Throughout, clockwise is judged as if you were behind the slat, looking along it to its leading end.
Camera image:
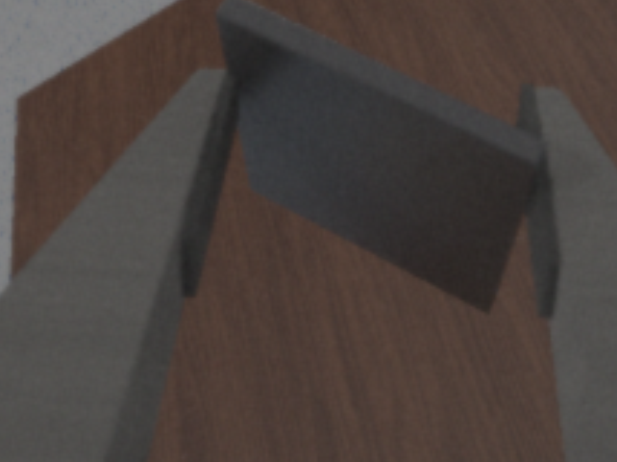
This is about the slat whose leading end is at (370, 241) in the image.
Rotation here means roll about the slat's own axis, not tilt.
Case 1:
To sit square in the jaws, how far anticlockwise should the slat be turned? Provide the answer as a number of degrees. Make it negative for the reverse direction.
24
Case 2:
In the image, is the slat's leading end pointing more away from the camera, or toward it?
away
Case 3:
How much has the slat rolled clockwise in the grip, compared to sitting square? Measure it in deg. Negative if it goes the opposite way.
24
